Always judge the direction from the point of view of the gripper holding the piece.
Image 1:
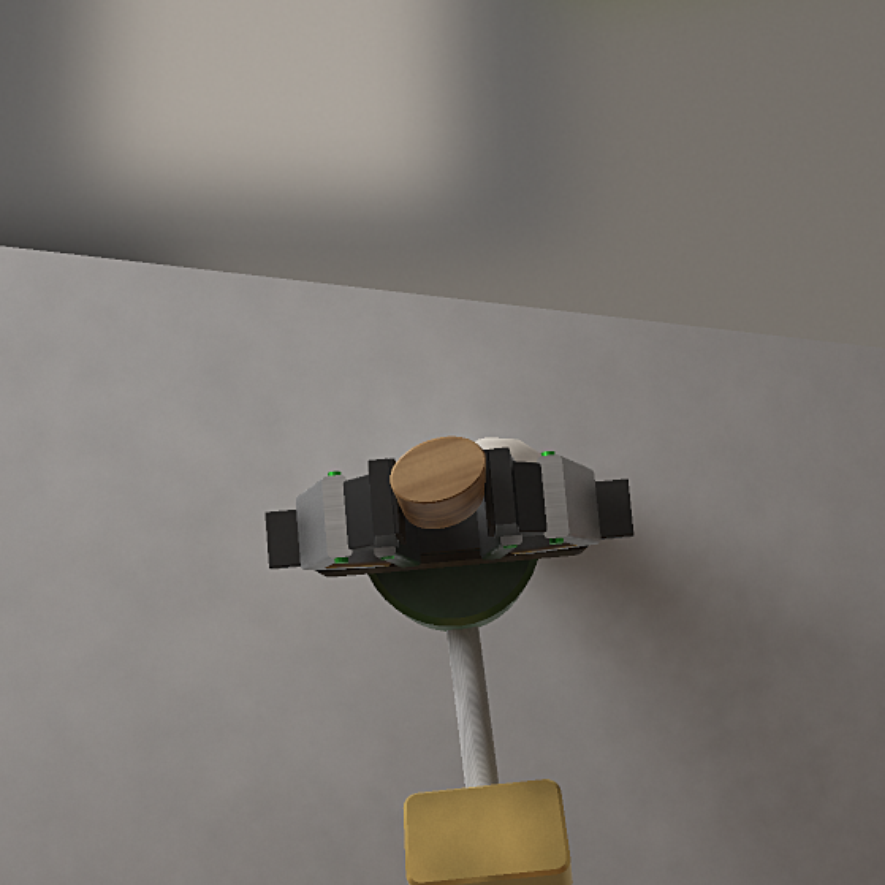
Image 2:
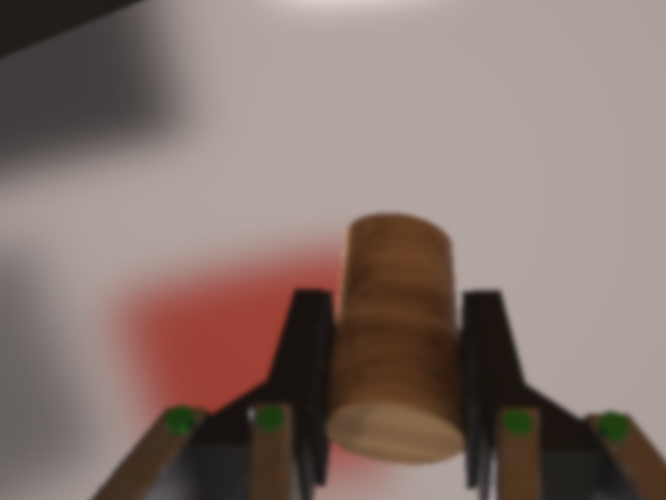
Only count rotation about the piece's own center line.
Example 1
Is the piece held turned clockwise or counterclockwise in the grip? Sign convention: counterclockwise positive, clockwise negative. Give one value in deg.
-13.9
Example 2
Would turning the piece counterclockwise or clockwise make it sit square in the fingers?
counterclockwise
